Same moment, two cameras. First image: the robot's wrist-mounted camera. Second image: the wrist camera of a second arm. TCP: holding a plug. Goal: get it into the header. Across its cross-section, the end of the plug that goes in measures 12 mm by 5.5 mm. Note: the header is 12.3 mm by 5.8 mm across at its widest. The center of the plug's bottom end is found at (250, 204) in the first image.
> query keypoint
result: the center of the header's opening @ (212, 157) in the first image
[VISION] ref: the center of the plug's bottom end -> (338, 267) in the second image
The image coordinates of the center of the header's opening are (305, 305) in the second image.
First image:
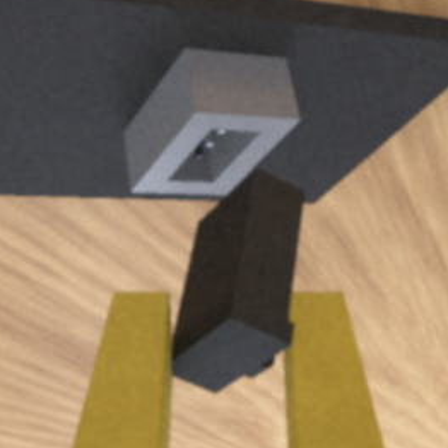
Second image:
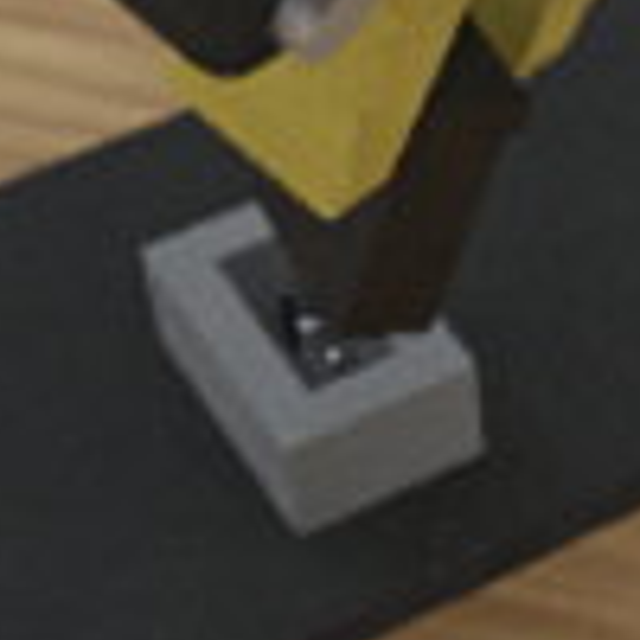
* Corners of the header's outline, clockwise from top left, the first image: (211, 128), (261, 131), (213, 182), (166, 181)
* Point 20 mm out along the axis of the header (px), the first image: (244, 343)
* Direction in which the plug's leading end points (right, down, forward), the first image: [0.16, -0.70, 0.70]
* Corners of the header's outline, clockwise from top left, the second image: (211, 260), (302, 223), (401, 352), (308, 393)
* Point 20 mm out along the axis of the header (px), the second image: (261, 38)
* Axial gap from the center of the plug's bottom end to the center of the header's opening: 8.2 mm
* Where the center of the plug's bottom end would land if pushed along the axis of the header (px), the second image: (353, 370)
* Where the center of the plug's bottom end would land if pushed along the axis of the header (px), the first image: (236, 131)

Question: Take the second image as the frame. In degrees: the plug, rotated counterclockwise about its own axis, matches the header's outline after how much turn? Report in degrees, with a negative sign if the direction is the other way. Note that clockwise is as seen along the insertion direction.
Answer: +4.2

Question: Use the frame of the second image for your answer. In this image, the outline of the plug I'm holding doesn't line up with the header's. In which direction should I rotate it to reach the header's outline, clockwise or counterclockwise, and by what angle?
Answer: Counterclockwise, 4.2°.

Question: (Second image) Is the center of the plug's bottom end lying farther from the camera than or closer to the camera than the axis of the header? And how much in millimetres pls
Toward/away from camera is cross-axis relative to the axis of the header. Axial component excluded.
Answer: Closer, 5.6 mm

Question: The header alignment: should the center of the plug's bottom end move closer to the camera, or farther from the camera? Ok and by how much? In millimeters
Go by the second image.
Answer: Farther, 5.6 mm

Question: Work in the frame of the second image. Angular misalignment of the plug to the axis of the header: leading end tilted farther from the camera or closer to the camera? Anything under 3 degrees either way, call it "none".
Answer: Closer

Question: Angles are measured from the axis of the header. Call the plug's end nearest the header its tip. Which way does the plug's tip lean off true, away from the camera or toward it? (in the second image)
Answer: Toward

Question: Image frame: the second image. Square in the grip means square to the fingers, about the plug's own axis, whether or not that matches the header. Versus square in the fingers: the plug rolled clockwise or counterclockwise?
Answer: Clockwise

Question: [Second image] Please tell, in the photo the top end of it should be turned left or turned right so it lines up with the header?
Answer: left

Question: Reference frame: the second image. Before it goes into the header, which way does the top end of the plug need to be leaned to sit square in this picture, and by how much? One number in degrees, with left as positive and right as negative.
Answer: 21.9°

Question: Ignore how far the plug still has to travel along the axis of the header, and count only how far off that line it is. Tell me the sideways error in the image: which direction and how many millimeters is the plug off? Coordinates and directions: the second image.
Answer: Right, 2.1 mm

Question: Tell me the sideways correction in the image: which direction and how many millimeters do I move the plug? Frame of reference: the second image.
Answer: Left, 2.1 mm

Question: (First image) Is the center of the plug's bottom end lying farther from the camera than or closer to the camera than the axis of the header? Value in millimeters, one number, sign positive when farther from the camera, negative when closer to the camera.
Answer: -5.2
